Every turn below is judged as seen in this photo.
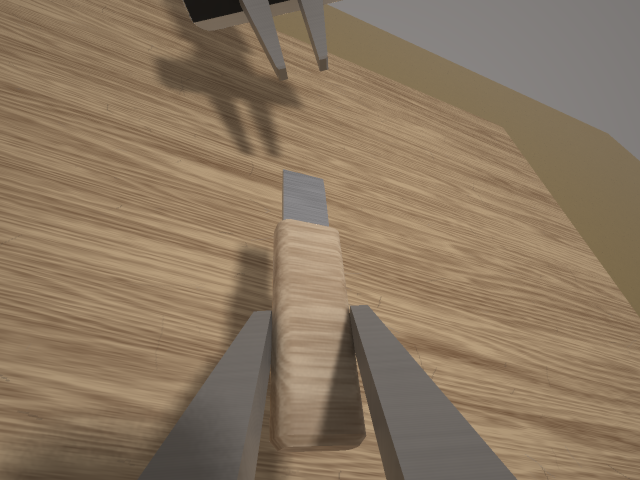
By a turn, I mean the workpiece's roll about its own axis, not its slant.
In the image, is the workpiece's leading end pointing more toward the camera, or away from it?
away
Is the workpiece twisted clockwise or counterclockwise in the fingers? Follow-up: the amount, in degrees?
21° clockwise
